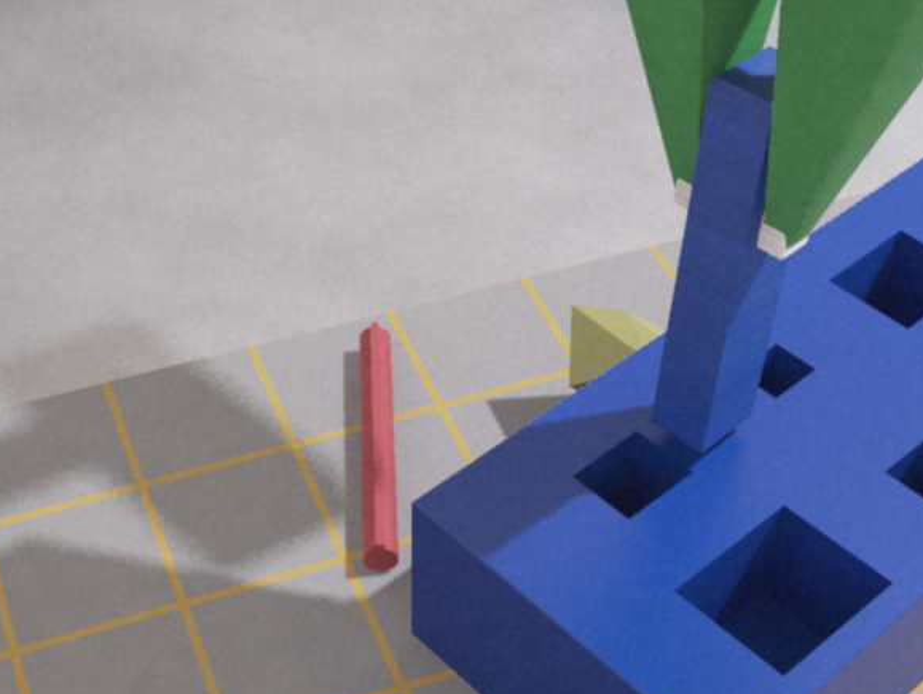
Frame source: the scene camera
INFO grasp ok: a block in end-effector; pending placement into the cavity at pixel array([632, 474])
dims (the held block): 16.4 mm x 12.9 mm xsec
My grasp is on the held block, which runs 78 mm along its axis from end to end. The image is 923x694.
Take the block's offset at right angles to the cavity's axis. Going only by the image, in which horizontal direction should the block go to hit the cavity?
Leftward
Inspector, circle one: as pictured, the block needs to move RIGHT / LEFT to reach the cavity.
Left
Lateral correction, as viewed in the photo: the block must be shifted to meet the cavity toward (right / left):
Left
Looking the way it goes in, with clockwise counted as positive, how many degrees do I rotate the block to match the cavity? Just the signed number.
+3
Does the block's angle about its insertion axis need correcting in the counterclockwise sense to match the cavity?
No.
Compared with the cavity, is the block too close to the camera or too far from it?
Too far
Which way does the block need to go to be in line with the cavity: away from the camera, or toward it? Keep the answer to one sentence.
It needs to go toward the camera.
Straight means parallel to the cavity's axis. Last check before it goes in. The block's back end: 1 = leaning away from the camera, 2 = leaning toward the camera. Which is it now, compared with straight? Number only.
1
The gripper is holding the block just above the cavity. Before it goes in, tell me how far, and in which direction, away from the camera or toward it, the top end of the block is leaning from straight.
4 degrees, away from the camera
